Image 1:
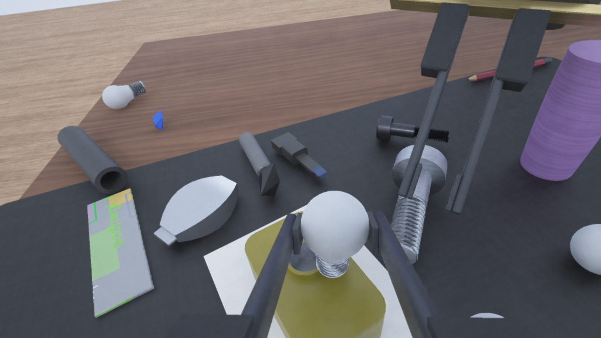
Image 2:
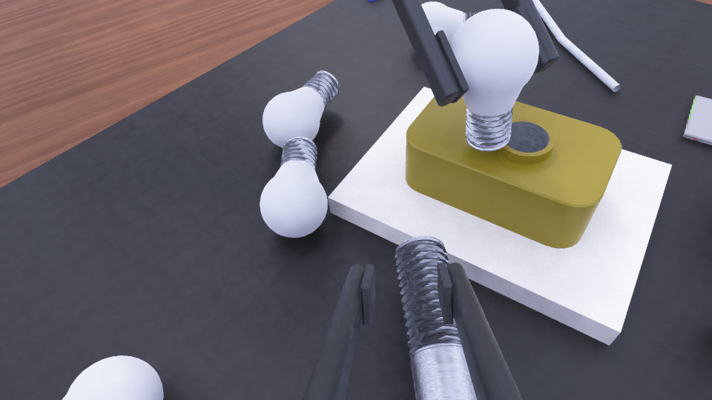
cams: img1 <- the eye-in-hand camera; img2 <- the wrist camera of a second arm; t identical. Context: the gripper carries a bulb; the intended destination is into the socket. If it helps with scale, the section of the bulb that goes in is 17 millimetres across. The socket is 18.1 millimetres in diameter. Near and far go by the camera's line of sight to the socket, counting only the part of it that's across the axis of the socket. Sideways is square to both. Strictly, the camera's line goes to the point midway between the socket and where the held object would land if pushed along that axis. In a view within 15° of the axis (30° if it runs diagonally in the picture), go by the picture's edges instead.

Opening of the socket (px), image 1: [305, 256]
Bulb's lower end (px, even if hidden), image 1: [332, 263]
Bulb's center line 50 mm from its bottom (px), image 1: [336, 204]
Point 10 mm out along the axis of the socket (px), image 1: [303, 245]
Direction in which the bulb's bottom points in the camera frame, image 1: [0.04, 0.68, 0.73]
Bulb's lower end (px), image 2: [487, 138]
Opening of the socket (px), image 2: [525, 136]
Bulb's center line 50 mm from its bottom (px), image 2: [494, 14]
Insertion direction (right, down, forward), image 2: [0.06, 0.65, 0.76]
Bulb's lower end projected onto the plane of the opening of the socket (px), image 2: [487, 140]
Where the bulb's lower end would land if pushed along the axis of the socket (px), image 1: [332, 264]
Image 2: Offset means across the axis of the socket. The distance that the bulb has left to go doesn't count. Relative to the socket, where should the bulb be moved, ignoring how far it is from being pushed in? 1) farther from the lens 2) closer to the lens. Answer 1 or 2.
1
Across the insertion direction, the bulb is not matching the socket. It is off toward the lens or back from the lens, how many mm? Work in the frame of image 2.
Toward the lens, 6.4 mm.
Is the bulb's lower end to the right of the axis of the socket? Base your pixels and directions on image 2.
No
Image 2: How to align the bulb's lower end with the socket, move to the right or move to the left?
Right
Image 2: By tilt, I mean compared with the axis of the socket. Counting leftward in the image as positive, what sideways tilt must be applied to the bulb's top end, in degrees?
-6°
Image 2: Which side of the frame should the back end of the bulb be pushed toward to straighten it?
Right
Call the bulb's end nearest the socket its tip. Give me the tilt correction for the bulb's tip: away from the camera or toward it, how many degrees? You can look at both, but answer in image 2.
Away from the camera, 2°
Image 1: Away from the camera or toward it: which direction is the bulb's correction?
Away from the camera.
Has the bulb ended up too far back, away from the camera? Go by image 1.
No
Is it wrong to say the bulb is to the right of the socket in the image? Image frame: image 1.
No
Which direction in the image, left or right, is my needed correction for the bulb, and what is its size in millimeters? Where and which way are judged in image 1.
Left, 13.6 mm
